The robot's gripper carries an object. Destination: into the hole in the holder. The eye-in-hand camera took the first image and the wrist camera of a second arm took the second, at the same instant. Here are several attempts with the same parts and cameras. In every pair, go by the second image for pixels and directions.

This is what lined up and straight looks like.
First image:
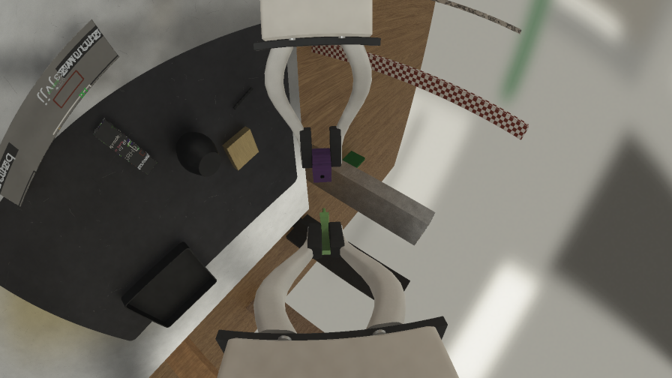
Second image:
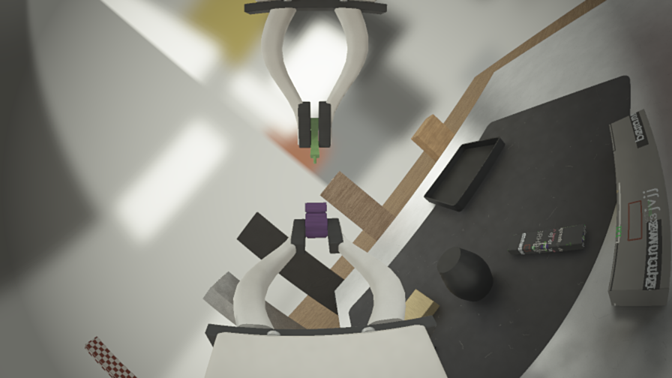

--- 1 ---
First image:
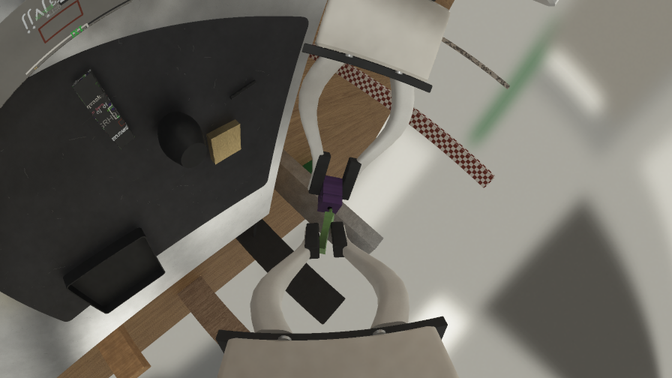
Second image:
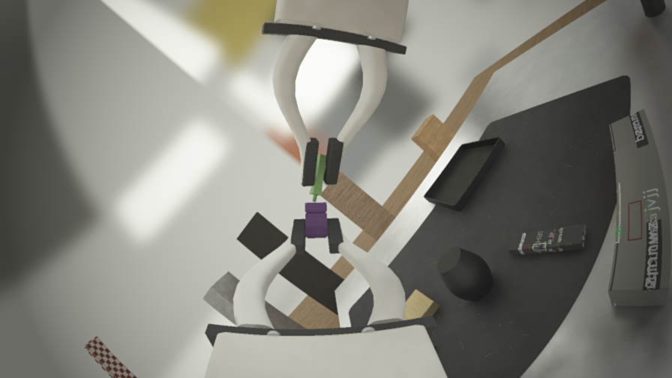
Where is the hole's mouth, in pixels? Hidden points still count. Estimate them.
[315, 203]
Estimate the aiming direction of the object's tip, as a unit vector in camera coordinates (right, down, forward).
[-0.17, 0.98, -0.13]

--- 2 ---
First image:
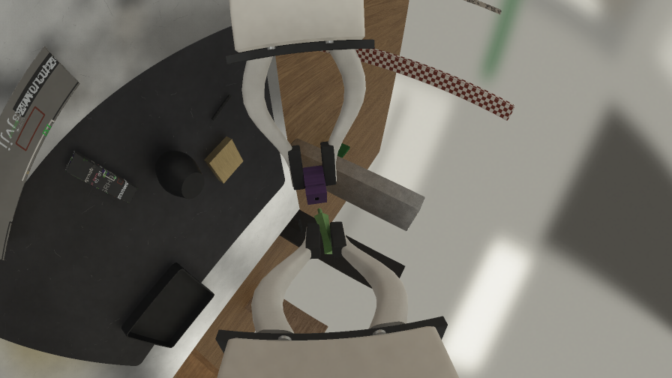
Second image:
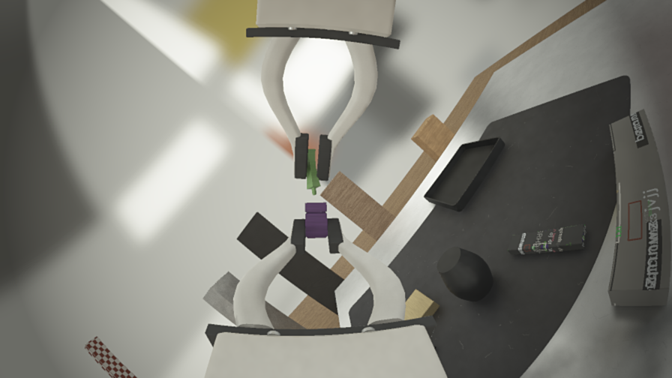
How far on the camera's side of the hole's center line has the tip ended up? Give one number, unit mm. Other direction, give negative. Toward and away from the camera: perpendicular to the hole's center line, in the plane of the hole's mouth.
-4.5
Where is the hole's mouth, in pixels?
[315, 203]
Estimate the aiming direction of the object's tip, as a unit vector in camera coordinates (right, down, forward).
[0.15, 0.98, -0.15]

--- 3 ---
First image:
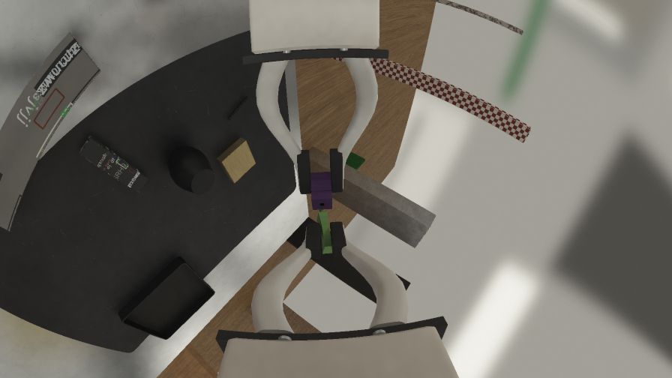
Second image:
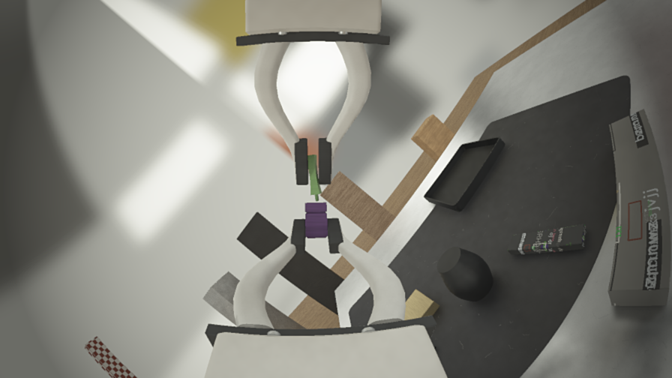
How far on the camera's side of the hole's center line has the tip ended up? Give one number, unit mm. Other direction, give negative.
-5.8
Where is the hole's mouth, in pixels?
[315, 203]
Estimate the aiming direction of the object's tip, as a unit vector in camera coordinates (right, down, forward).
[0.13, 0.99, 0.07]

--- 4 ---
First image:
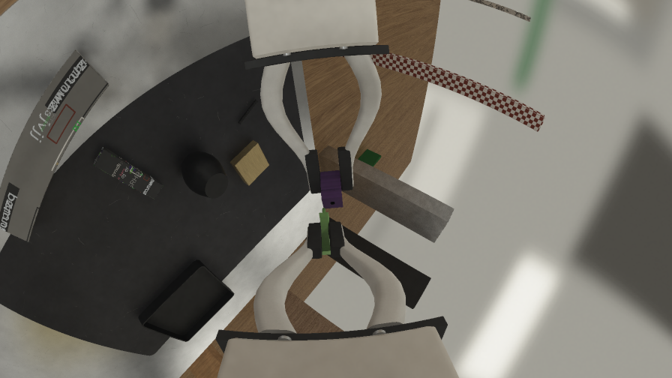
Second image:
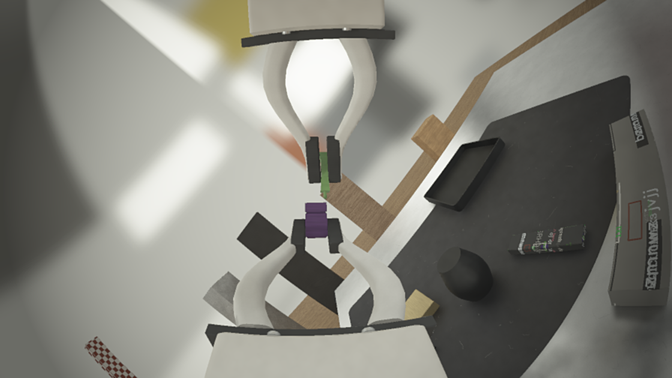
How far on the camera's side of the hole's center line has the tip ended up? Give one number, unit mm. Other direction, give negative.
-1.9
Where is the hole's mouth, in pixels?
[315, 203]
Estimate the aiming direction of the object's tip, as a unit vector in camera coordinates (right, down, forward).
[0.03, 0.99, -0.15]

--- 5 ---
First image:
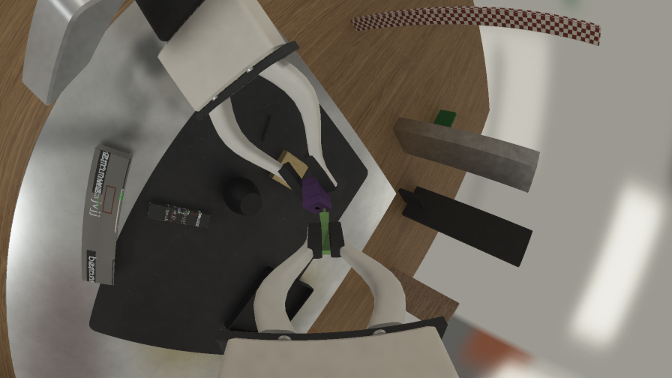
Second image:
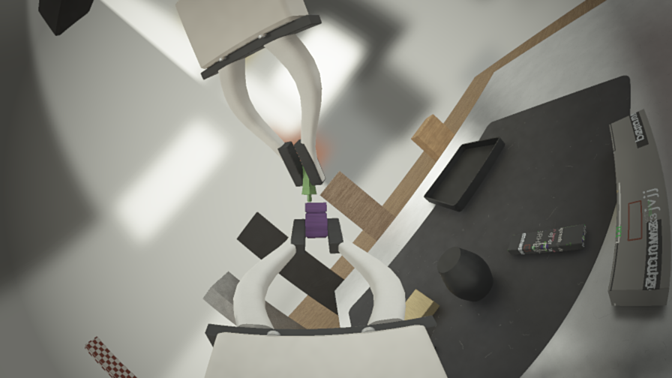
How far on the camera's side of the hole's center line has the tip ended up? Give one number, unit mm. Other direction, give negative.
-2.1
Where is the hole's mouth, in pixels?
[315, 203]
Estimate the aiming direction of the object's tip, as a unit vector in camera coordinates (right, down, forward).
[0.03, 1.00, -0.05]
